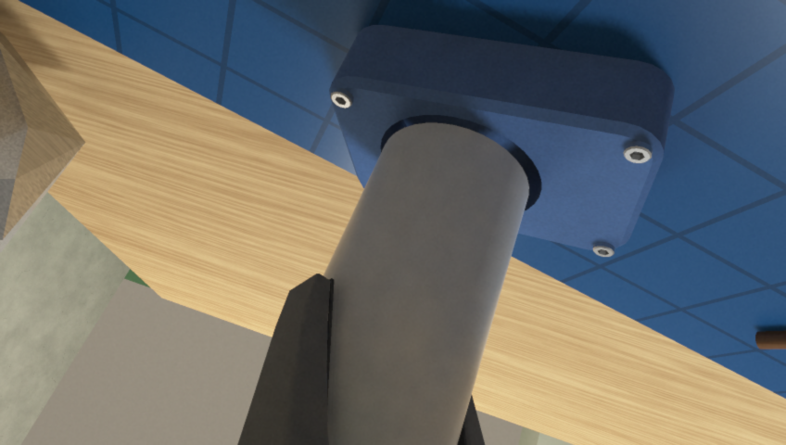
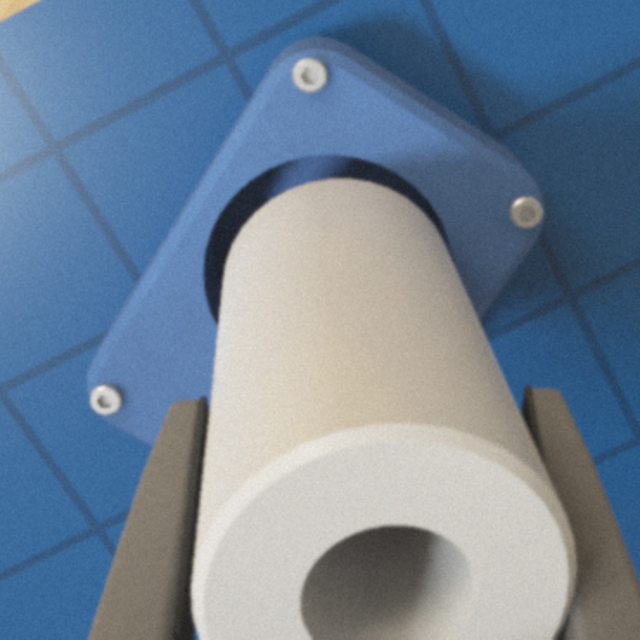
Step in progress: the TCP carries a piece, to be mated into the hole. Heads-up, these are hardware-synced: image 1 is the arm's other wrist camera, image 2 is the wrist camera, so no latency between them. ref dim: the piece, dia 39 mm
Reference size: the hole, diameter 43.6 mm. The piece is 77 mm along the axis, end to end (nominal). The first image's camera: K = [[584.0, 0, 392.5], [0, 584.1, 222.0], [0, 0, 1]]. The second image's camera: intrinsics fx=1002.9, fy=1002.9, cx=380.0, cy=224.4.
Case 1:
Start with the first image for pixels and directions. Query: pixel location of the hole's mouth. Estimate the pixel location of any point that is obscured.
[458, 171]
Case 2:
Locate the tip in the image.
[453, 177]
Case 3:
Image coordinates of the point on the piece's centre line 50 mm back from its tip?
[386, 354]
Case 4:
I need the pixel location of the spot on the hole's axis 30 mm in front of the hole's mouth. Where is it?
[421, 271]
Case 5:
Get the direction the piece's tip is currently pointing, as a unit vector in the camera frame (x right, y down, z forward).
[0.34, -0.79, 0.50]
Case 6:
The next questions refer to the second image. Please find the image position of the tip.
[338, 287]
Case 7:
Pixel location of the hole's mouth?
[329, 276]
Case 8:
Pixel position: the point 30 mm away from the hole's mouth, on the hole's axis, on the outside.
[329, 348]
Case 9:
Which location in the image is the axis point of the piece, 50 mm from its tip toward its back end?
[365, 450]
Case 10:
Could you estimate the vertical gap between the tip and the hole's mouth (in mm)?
3.3 mm
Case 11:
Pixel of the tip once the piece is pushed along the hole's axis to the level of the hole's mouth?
[338, 280]
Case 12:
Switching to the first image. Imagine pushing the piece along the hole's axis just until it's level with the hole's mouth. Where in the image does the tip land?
[457, 167]
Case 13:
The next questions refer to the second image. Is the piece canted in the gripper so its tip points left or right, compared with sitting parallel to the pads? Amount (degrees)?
Left, 5 degrees
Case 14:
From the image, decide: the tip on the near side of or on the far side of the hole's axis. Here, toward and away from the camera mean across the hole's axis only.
Far side
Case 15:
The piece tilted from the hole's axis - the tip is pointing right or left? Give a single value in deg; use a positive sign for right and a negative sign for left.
-3
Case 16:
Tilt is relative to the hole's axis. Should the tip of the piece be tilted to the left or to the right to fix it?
The tip should be tilted to the right.
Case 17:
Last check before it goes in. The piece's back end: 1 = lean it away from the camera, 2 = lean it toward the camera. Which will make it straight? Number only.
2
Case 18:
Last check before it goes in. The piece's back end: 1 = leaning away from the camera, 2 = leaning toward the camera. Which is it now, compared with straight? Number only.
1
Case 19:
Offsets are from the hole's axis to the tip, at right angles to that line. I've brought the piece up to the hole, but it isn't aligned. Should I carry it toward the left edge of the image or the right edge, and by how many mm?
The left edge, 1.6 mm
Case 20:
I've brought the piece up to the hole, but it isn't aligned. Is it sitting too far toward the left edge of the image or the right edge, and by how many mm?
The right edge, 1.6 mm
